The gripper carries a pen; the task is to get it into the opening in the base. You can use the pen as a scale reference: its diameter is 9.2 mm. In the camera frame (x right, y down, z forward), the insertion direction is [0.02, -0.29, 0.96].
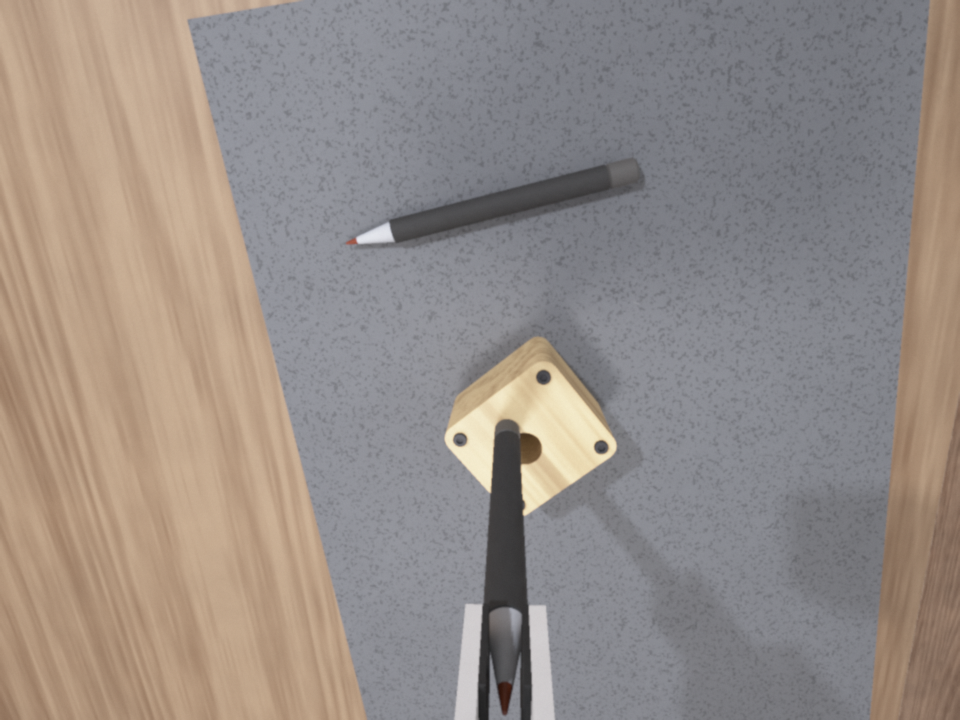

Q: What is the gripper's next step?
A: Move the pen 6.3 mm right and 7.9 mm away from the camera. Then slide it straight in.
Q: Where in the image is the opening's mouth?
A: [524, 448]
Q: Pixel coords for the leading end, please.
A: [507, 429]
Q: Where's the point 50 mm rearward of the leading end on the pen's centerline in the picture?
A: [506, 502]
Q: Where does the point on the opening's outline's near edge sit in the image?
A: [524, 432]
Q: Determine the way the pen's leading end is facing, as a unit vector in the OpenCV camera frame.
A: [0.02, -0.29, 0.96]
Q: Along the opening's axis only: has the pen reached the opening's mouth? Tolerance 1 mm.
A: yes
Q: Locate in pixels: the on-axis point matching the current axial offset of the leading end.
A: [524, 448]
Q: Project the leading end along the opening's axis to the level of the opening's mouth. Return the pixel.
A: [507, 429]
